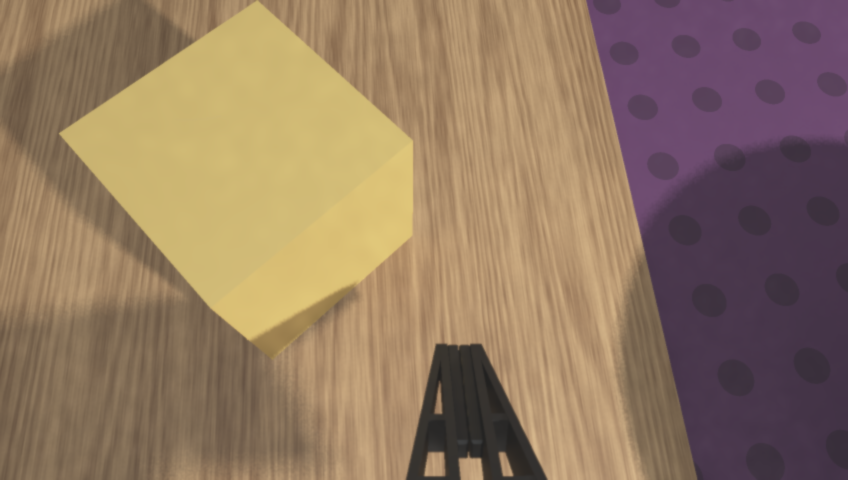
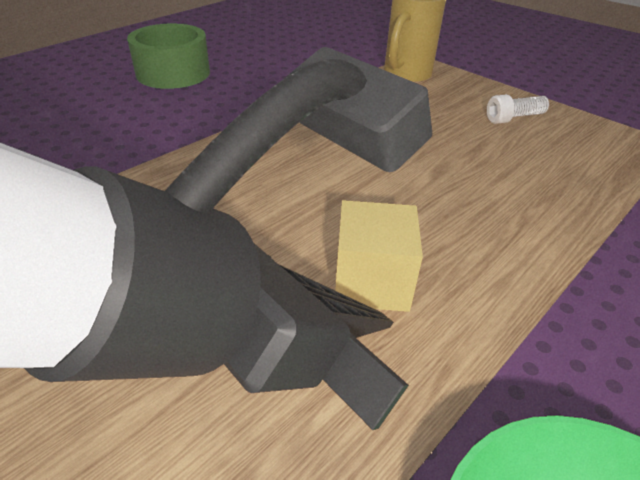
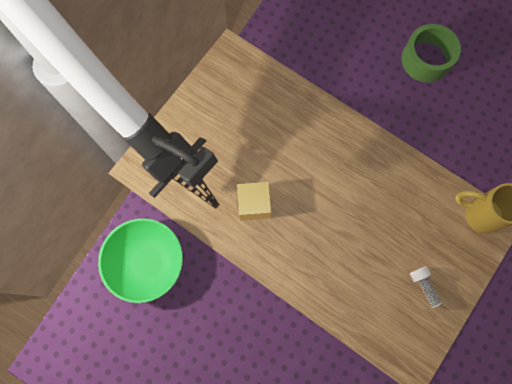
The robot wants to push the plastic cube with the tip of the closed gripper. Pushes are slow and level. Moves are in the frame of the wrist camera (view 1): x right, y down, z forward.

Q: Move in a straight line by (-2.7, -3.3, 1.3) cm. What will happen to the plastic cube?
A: It slides, and turns counterclockwise by about 10° (seen from above).

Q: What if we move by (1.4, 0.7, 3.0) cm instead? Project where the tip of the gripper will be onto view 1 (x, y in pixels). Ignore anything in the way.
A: (502, 356)

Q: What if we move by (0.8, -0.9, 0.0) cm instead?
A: (494, 312)

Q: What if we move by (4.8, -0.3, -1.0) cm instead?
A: (696, 343)
